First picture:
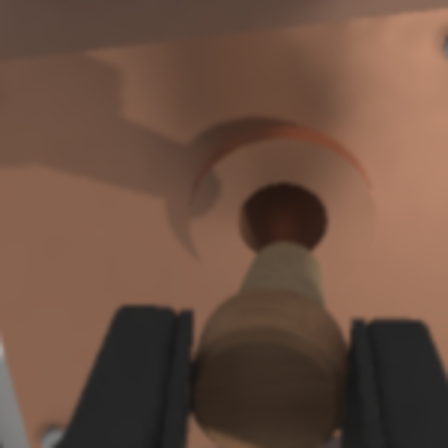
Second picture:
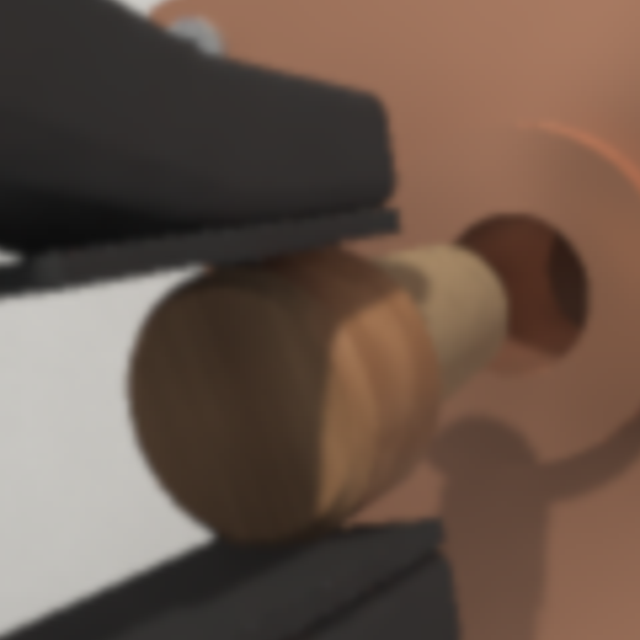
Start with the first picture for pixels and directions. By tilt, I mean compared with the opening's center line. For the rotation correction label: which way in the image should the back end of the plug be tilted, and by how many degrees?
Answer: Right, 6.3°
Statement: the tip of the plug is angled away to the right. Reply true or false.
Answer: true
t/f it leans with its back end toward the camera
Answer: true
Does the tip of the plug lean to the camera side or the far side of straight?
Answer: It leans to the far side, by 5.3°.
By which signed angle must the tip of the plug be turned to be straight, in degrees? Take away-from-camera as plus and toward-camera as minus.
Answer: -5.3°
